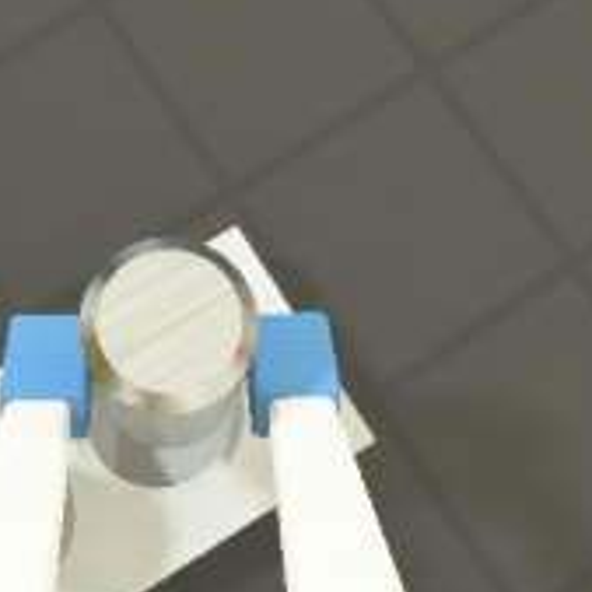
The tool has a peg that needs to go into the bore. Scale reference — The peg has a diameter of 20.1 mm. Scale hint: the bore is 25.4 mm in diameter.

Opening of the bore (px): (157, 410)
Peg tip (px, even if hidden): (170, 384)
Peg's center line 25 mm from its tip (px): (170, 360)
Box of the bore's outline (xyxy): [82, 336, 232, 487]
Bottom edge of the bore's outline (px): (156, 487)
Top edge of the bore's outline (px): (158, 336)
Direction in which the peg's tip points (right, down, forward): [-0.03, 0.24, 0.97]
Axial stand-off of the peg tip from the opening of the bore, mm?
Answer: Unclear when looking along the axis: probably 7 to 28 mm. A look from the side would help.
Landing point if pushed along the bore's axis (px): (170, 398)
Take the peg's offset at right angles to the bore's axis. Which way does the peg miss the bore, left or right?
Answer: right
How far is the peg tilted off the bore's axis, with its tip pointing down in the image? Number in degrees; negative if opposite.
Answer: 0
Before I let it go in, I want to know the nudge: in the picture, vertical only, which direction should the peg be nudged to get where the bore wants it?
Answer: Down
